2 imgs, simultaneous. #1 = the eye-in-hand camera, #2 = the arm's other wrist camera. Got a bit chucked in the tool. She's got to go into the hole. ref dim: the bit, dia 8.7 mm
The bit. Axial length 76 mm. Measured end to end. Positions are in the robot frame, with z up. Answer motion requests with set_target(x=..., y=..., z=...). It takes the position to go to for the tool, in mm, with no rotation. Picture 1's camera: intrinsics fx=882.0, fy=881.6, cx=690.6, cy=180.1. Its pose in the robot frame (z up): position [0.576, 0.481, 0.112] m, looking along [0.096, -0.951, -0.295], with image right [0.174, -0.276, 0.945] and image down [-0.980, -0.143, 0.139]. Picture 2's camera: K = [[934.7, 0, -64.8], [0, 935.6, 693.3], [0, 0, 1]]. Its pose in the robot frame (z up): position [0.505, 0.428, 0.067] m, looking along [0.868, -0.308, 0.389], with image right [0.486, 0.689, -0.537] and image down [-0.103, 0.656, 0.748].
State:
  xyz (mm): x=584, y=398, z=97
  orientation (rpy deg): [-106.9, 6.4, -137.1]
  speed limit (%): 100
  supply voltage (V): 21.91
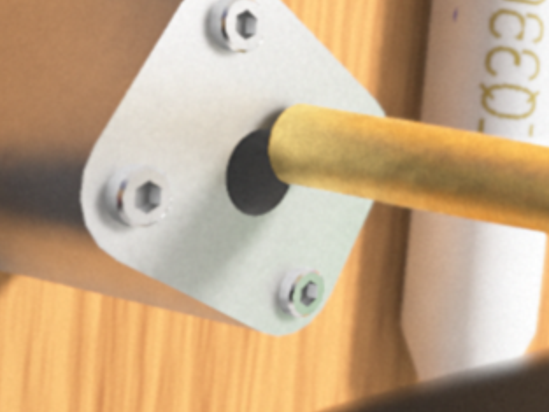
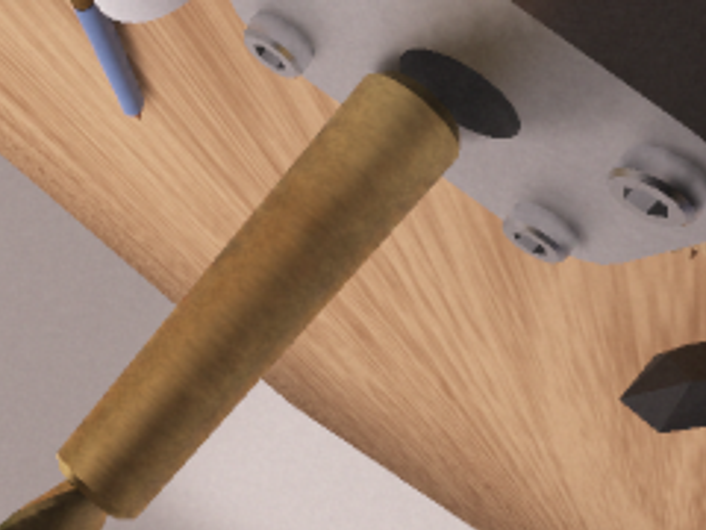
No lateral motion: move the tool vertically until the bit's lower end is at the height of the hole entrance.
set_target(x=584, y=398, z=97)
